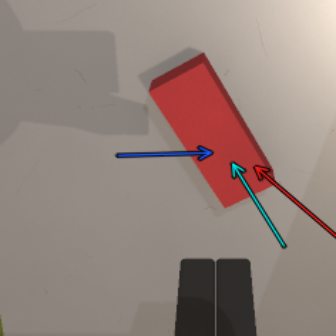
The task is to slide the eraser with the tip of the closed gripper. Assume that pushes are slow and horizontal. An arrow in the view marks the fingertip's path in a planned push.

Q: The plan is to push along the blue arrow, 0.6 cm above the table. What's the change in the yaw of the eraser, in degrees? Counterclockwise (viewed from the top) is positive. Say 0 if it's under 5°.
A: 22
